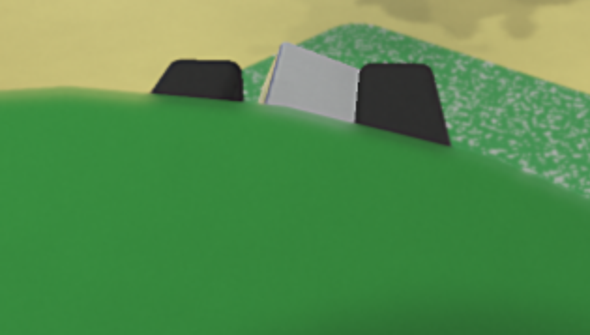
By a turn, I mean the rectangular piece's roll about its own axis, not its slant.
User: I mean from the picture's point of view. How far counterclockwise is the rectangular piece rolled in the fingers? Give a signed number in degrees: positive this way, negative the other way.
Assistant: -22.1
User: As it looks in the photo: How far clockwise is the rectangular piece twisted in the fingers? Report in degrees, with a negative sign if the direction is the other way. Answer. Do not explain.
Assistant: 22.1
